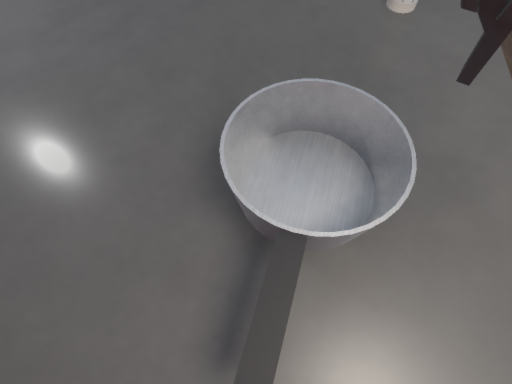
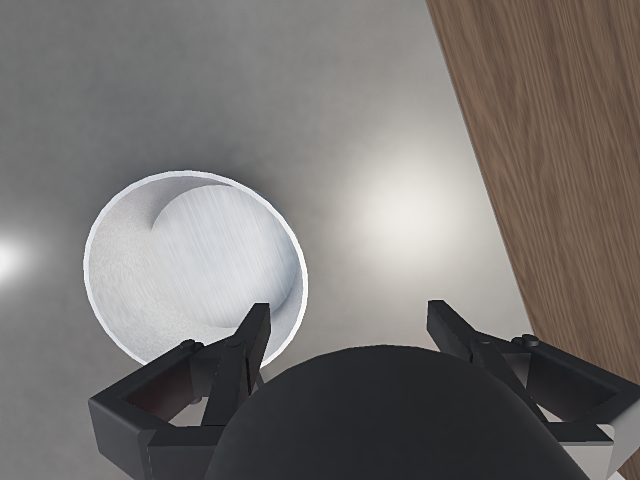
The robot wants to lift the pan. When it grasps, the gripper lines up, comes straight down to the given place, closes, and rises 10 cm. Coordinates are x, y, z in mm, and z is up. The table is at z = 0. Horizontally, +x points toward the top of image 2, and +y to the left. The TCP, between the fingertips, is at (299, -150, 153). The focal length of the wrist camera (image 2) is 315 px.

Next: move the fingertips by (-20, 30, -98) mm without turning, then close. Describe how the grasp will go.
It swings in the fingers, since they grip too far from its center of mass.

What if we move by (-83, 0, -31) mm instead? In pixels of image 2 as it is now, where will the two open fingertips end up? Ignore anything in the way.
(283, 419) and (399, 418)

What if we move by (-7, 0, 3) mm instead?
(269, 335) and (428, 333)

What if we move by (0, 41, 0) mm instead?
(178, 317) and (334, 315)

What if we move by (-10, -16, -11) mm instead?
(308, 325) and (452, 323)

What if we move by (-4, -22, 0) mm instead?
(319, 327) and (475, 324)

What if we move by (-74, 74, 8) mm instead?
(115, 469) and (261, 468)

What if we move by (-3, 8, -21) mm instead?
(262, 303) and (398, 301)

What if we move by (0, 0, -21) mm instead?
(277, 298) and (413, 296)
